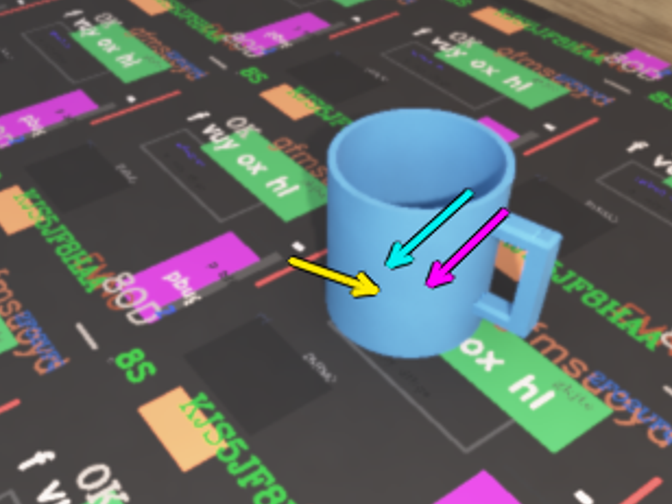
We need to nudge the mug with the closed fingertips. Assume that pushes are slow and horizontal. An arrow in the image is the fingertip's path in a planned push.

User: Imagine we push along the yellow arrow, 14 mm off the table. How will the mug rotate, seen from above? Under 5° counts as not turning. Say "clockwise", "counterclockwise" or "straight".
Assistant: counterclockwise
